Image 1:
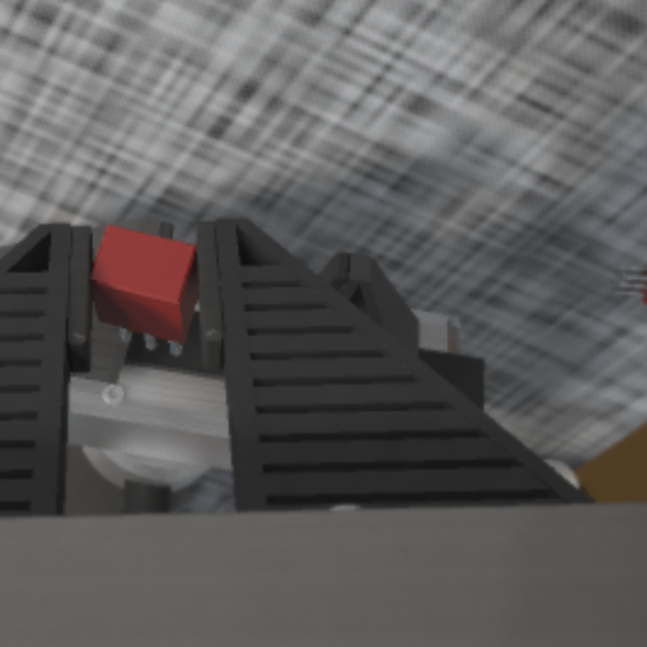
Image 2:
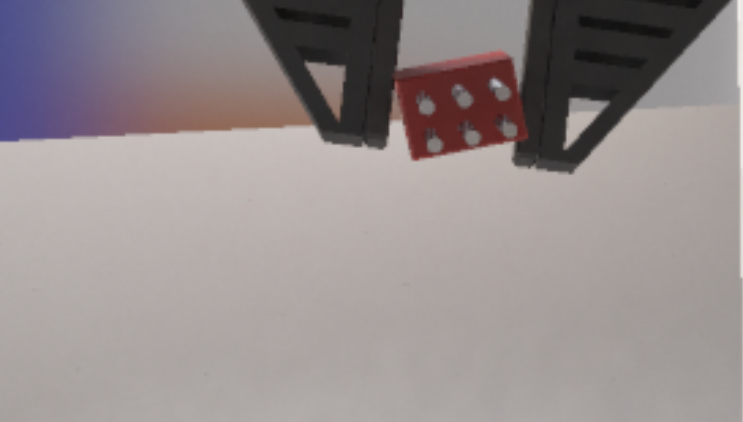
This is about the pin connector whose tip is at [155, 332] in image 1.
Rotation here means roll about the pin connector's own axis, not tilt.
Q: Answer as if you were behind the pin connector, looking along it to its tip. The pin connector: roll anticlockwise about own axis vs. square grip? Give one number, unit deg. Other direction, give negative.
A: -18
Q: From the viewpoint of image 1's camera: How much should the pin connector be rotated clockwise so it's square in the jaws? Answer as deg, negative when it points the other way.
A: -18
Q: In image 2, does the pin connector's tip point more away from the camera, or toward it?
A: toward
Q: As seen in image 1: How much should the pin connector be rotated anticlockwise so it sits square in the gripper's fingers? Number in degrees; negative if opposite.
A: 18
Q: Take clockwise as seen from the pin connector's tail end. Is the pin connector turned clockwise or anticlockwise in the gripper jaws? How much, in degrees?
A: clockwise, 18 degrees
